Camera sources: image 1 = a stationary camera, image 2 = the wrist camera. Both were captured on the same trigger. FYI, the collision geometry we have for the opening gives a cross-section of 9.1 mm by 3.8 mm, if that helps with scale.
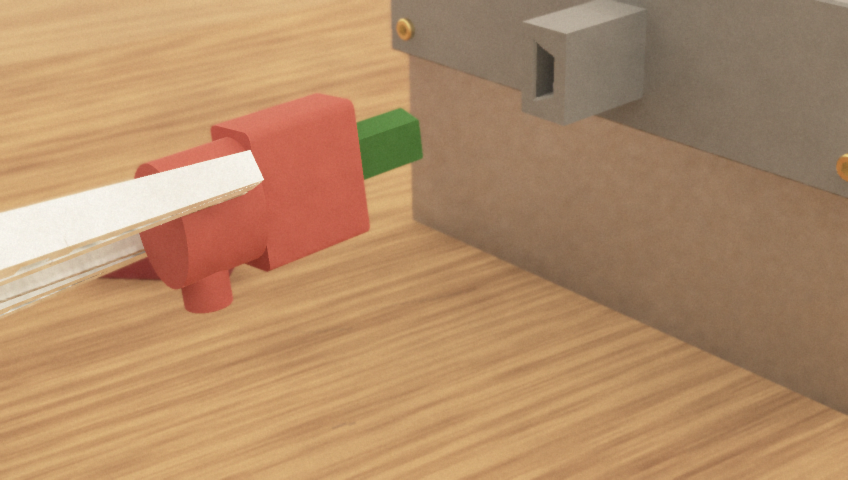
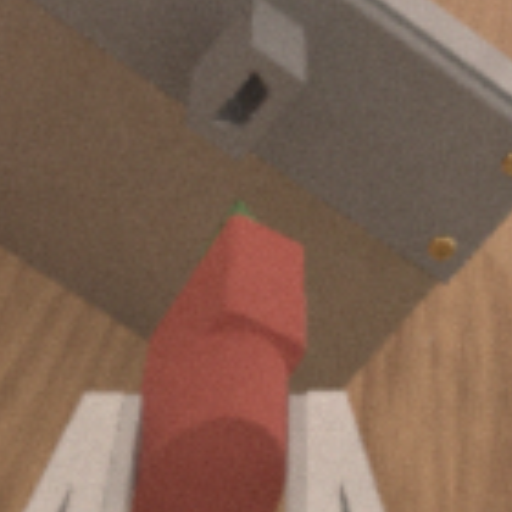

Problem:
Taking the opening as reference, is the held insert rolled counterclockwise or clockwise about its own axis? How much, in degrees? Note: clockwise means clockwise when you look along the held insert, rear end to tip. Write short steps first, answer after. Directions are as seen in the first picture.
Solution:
Across its tip, its midline runs from (410, 109) to (416, 164)
Matched to the opening, that would run from (412, 109) to (414, 164)
So it's rolled about 7° counterclockwise
=> 7° counterclockwise
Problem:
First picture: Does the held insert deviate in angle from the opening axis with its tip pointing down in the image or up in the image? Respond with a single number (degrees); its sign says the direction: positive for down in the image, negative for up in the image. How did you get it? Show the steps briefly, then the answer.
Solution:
Tip at (413, 137)
30 mm back along its center line: (245, 196)
If it were straight, that would be at (245, 193)
The difference has a component of 2.8 px down in the image
At about 7.49 px/mm, that's 2.8 / 7.49 = 0.4 mm
Its rear end leans asin(0.4 / 30) = 1° that way, so its tip points up in the image
=> -1
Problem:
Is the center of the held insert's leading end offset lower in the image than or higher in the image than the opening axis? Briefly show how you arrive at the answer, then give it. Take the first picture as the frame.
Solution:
Tip at (413, 137), opening at (543, 73)
Gap along the axis ≈ 28.7 mm
Pushed straight in, it lands at (548, 91)
Its miss has a component of 18.3 px down in the image
Scale that way ≈ 6.3 px/mm
Offset = 18.3 / 6.3 = 2.9 mm
=> lower
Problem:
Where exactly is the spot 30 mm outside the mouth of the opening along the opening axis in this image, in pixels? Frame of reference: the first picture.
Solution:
(401, 120)
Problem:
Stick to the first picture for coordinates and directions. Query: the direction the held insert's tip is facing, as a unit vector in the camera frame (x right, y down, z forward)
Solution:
[0.74, -0.31, 0.59]
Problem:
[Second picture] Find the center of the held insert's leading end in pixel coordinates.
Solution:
(232, 231)
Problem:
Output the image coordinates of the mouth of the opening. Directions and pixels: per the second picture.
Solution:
(244, 104)
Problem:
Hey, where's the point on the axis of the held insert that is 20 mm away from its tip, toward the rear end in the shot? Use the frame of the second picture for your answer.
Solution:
(222, 334)
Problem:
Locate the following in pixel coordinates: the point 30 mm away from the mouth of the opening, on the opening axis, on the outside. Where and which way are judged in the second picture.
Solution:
(237, 216)
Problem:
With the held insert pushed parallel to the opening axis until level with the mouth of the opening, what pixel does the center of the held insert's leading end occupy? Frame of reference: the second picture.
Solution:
(240, 122)
